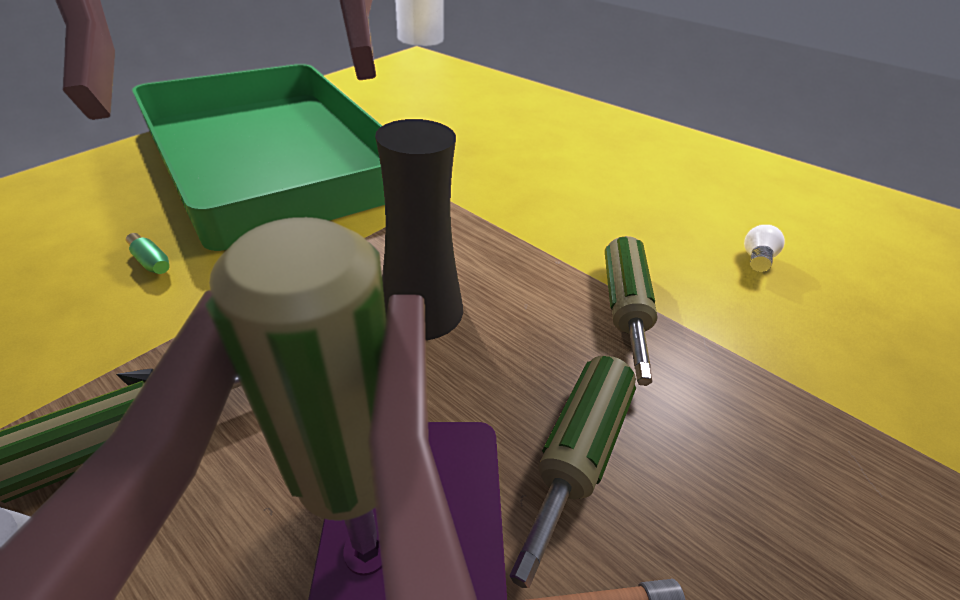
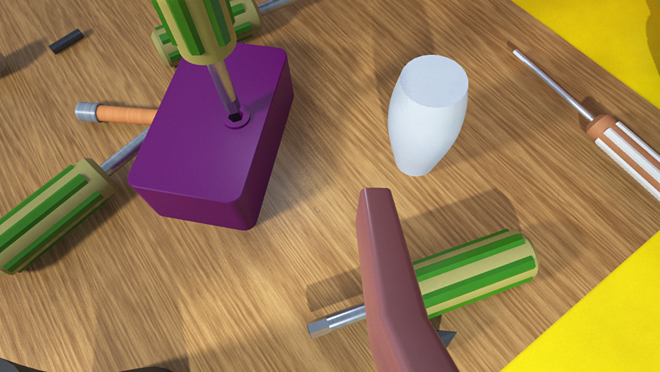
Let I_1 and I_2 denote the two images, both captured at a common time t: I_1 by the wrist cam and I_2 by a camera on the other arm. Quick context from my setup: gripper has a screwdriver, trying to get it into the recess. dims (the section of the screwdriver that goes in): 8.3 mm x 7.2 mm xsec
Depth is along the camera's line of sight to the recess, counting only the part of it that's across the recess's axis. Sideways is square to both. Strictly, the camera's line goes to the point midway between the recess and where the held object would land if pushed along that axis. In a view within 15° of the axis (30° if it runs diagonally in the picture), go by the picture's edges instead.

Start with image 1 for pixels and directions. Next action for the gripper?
It's lined up and straight, so push it straight in.
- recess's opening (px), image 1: (366, 548)
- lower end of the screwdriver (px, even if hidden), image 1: (365, 541)
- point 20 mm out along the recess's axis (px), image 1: (360, 523)
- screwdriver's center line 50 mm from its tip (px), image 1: (345, 463)
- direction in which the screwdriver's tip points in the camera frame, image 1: [-0.07, 0.73, 0.68]
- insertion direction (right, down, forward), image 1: [-0.07, 0.73, 0.68]
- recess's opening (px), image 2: (235, 115)
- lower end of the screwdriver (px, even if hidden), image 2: (233, 108)
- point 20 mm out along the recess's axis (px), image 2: (226, 91)
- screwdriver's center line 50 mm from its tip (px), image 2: (205, 36)
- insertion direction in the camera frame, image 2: [0.04, 0.45, 0.89]
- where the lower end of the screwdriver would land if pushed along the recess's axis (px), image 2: (235, 115)
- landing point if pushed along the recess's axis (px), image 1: (366, 548)
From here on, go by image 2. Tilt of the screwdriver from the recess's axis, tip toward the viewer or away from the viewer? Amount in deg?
0°
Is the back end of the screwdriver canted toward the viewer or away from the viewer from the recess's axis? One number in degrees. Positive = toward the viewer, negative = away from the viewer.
0
